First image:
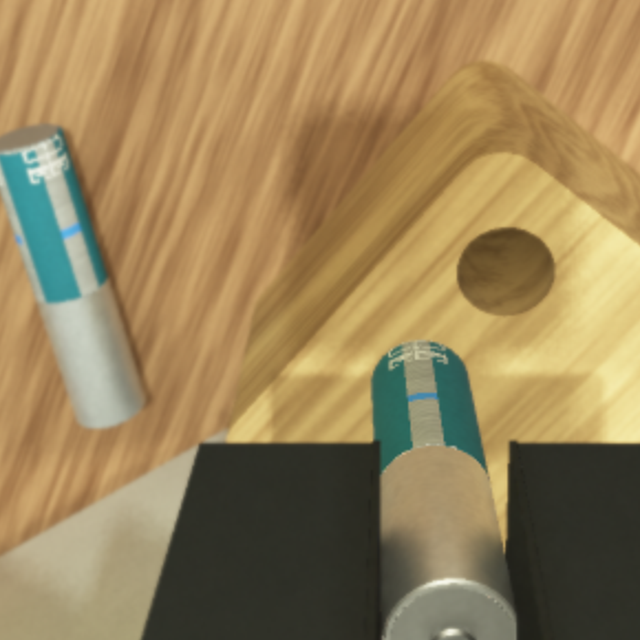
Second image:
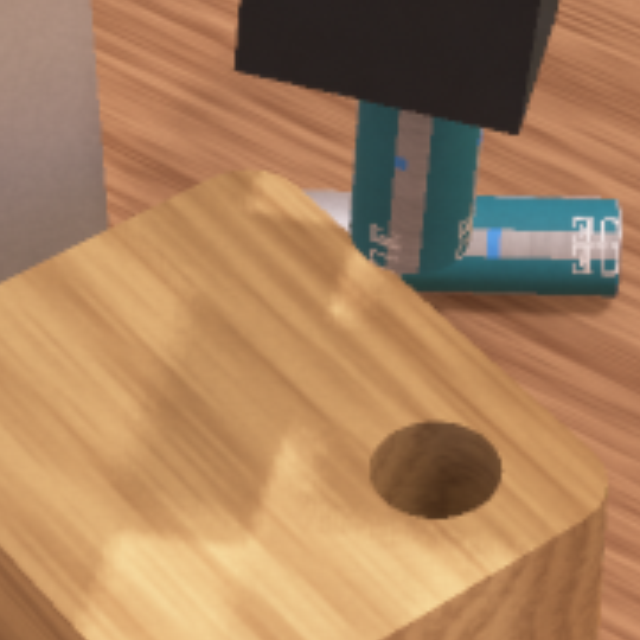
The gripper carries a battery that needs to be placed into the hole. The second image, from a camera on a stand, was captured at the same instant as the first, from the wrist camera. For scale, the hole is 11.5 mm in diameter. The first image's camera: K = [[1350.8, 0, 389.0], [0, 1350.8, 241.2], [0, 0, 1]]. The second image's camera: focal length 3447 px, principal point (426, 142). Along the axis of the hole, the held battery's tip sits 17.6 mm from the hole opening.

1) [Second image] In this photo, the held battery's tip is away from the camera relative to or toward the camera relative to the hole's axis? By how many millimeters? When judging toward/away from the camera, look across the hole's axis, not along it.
11.0 mm away

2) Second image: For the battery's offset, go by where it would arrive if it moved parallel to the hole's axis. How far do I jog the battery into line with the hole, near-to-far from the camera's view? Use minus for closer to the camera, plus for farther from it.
-11.0 mm

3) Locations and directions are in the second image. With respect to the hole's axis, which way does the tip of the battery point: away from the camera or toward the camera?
away
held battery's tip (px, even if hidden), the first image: (419, 383)
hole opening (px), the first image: (505, 272)
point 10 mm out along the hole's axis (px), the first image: (512, 311)
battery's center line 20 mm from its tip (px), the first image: (431, 479)
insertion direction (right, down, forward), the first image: [0.00, -0.41, 0.91]
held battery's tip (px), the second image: (410, 233)
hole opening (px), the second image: (435, 469)
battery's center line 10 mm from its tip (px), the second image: (417, 149)
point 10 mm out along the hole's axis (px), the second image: (436, 388)
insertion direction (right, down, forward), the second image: [0.00, 0.75, 0.66]
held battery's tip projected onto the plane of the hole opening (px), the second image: (410, 378)
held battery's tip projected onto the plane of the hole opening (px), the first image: (417, 307)
